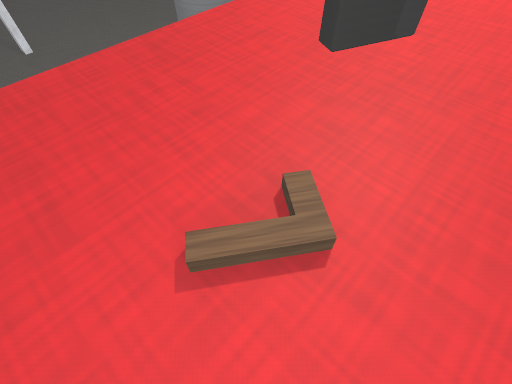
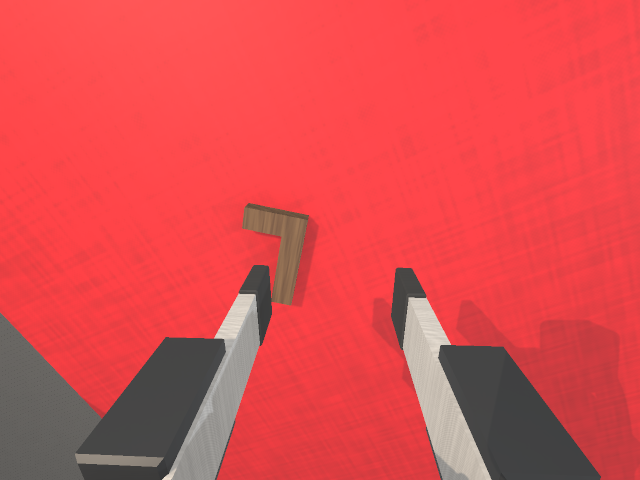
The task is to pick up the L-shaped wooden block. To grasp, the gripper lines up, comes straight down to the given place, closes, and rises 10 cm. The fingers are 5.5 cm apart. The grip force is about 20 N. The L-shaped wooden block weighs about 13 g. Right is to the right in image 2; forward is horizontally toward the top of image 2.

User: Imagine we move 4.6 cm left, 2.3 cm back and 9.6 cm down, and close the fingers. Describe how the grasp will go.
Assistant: It's held firmly, and lifts cleanly.
